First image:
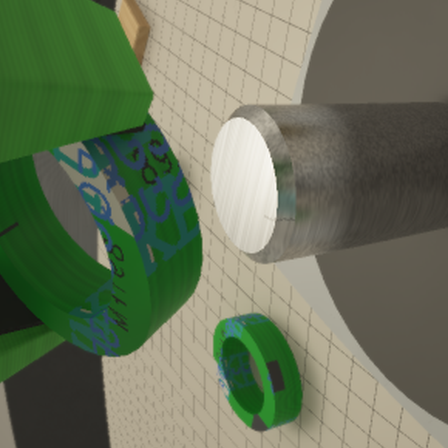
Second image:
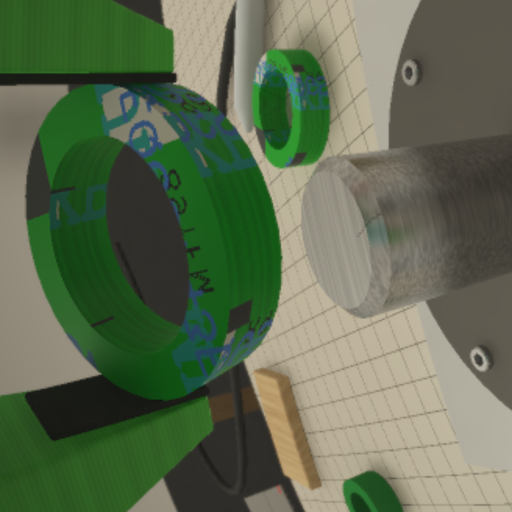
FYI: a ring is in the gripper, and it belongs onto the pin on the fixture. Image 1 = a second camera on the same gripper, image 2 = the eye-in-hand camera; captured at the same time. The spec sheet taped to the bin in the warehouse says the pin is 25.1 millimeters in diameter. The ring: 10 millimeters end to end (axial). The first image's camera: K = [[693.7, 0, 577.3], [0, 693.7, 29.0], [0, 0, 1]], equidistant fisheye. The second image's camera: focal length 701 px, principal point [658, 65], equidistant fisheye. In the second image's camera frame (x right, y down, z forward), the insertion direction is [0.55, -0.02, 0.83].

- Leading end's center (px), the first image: [93, 187]
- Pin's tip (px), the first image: [241, 185]
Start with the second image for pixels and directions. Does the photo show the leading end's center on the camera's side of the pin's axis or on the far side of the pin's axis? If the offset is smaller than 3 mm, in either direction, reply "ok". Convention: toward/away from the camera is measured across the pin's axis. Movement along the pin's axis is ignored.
Camera's side
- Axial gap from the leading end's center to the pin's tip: 2.66 cm
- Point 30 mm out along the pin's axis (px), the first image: [57, 198]
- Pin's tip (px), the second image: [333, 240]
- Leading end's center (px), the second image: [169, 230]
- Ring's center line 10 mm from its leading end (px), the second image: [114, 246]
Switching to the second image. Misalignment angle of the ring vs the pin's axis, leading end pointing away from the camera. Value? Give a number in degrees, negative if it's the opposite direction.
28.9
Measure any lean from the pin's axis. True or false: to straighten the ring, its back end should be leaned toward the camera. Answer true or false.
false
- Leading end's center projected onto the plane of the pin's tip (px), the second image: [340, 203]
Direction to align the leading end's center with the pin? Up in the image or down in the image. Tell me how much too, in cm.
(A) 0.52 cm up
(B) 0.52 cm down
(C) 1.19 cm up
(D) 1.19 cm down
B
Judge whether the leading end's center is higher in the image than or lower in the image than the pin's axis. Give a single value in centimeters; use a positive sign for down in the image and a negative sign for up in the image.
-0.52
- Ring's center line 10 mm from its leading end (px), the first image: [38, 223]
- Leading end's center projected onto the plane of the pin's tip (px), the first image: [262, 176]
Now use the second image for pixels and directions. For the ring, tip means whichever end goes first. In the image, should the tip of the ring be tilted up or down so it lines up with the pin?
down
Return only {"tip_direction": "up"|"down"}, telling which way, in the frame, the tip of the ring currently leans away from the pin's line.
{"tip_direction": "up"}
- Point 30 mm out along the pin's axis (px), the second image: [145, 276]
